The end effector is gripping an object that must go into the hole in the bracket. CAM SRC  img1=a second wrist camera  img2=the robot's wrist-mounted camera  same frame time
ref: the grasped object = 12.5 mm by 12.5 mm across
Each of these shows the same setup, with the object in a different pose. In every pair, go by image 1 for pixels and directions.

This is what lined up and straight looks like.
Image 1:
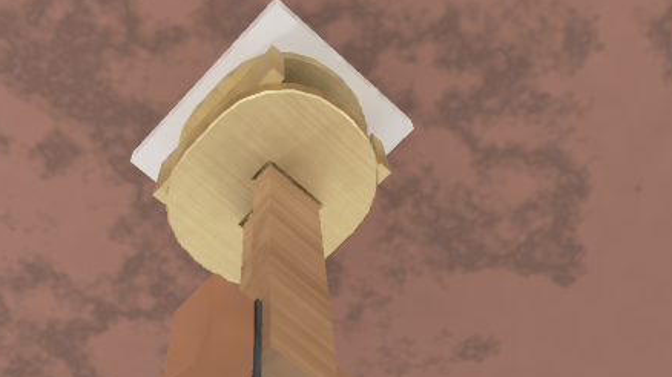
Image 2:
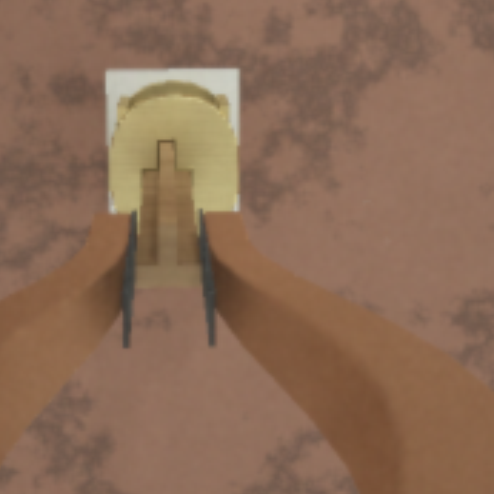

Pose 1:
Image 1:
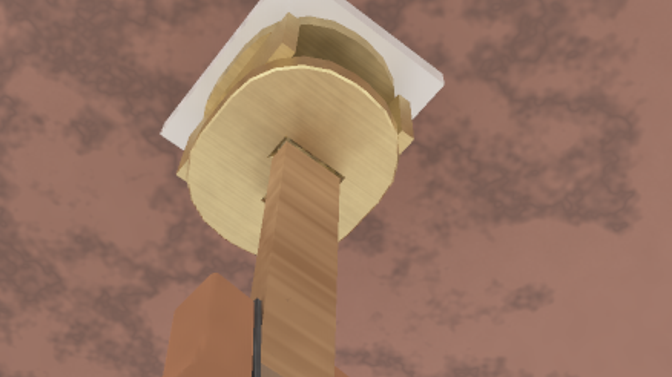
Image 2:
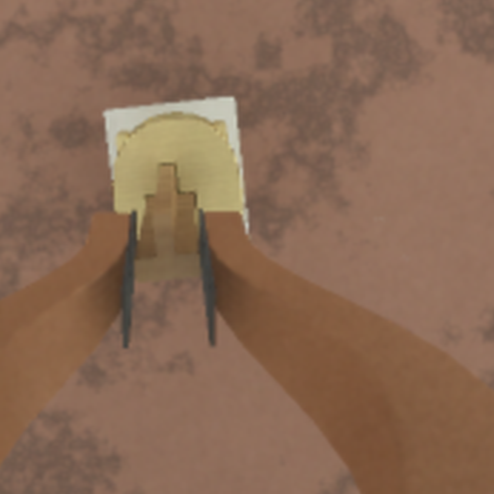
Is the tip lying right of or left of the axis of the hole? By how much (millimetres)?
0.0 mm
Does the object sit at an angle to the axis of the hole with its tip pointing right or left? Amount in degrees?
0 deg
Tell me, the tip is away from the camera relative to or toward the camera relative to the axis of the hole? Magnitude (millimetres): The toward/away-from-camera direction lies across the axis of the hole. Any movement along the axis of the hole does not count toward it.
0.0 mm
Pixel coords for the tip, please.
(293, 182)
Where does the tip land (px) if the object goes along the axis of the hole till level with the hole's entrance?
(293, 182)
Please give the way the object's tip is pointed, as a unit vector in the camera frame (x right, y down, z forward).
[0.06, -0.48, 0.87]
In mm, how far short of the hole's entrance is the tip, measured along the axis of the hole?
0.2 mm
